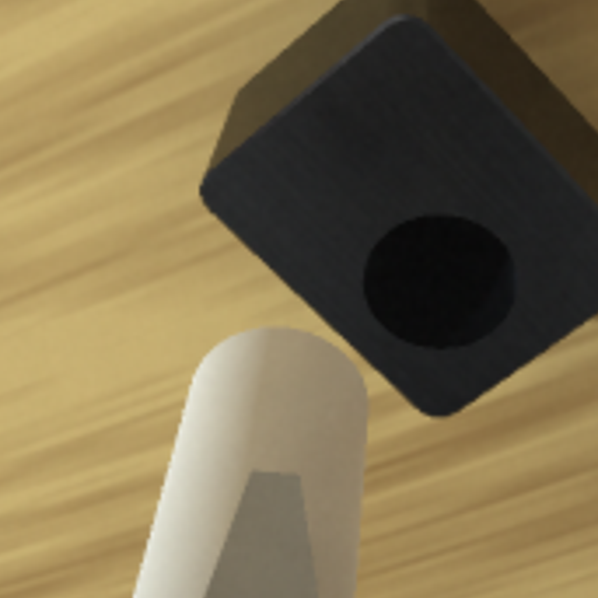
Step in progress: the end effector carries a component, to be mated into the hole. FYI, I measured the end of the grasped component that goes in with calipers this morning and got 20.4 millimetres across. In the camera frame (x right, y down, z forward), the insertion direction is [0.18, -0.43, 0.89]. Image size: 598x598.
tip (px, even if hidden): (279, 399)
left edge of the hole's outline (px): (363, 273)
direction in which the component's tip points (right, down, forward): [0.14, -0.39, 0.91]
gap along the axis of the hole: 39.3 mm
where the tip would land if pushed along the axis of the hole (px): (315, 236)
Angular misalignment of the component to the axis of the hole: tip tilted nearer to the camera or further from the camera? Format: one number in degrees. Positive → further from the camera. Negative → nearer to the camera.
3
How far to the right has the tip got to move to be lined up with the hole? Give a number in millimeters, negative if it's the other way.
18.0
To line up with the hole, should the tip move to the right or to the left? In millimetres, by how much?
18.0 mm right
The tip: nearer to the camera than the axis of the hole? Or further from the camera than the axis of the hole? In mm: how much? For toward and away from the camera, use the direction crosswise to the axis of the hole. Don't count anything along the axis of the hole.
4.9 mm nearer
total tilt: 3°
